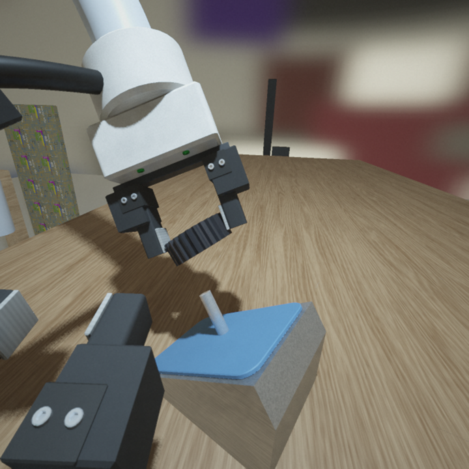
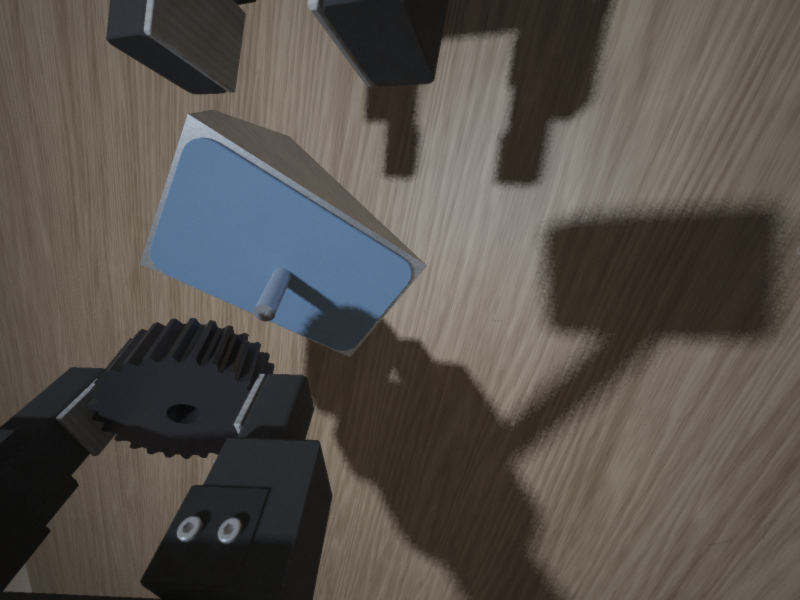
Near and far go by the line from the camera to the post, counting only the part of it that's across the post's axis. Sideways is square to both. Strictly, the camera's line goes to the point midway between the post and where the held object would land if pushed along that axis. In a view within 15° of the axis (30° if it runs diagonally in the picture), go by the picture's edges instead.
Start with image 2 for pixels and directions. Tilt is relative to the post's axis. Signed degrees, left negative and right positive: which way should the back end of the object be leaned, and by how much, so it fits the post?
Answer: -4°
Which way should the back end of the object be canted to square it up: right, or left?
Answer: It should be canted left.
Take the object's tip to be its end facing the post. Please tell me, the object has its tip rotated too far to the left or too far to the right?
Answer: Too far to the left.
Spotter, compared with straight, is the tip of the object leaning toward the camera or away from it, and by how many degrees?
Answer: Away from the camera, 4°
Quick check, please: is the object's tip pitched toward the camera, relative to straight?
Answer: No
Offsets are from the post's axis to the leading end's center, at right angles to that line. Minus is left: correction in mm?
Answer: 9.6 mm
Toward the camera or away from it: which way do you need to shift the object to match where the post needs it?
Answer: Toward
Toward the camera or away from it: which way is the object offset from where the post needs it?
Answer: Away
